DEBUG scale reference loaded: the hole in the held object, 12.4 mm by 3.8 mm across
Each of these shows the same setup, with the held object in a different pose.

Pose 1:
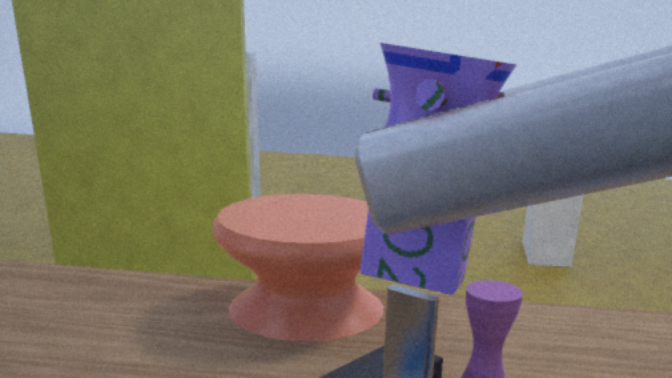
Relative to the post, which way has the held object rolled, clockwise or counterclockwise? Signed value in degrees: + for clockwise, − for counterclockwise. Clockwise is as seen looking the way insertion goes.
-16
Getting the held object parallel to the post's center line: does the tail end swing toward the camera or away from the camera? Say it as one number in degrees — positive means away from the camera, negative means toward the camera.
-3
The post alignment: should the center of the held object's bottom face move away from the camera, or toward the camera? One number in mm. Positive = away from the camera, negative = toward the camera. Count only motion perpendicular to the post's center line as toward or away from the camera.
-0.1
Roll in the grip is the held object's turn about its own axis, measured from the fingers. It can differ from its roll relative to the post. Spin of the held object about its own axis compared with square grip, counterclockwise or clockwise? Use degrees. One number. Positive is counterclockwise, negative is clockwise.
0
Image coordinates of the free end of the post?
(412, 292)

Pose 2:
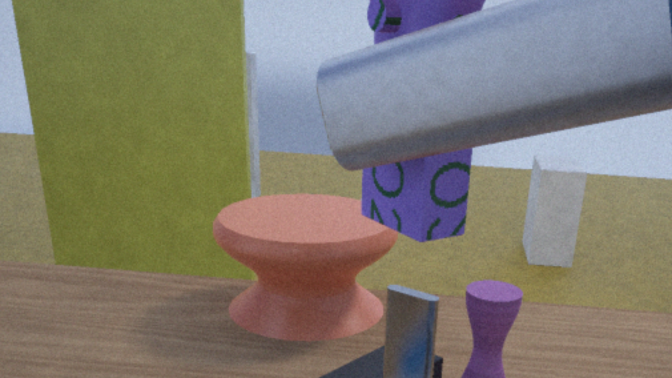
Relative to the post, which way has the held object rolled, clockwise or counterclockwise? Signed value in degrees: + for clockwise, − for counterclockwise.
22
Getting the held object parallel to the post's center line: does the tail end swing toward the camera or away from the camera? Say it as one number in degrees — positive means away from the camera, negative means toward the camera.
0
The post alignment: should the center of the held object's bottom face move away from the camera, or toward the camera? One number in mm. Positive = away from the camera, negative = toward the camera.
4.7
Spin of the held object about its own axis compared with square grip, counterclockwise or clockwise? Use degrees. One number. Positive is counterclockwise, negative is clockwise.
-22
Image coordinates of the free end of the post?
(412, 292)
